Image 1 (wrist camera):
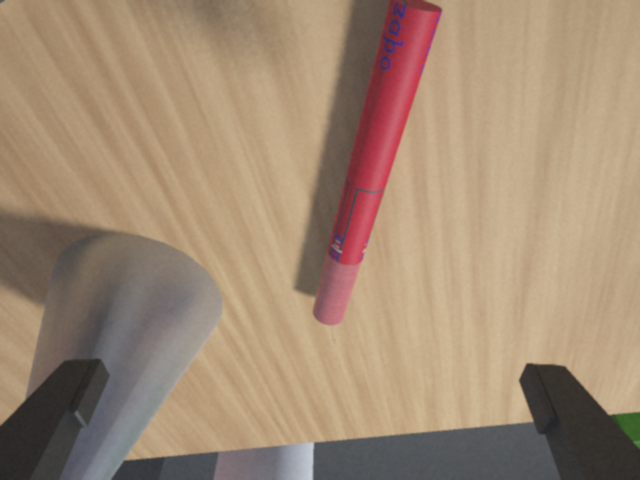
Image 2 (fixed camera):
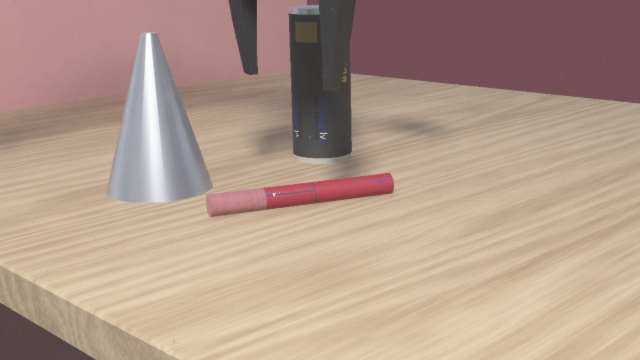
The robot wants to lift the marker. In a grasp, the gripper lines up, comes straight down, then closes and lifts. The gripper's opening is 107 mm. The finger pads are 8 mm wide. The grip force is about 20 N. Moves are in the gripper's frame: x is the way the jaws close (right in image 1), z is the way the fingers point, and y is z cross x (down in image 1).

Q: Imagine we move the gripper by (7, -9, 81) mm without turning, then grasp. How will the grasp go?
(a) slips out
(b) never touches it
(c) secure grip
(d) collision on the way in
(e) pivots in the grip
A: c

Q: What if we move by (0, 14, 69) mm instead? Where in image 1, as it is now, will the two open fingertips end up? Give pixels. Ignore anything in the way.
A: (184, 240) and (454, 241)

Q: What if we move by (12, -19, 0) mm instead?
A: (133, 317) and (599, 321)

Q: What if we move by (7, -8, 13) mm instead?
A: (143, 309) and (541, 312)

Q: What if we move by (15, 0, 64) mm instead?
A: (213, 220) and (506, 221)

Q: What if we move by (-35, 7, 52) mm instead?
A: (72, 255) and (368, 256)

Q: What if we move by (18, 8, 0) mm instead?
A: (182, 385) and (582, 390)

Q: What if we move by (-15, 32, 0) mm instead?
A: (89, 428) and (440, 433)
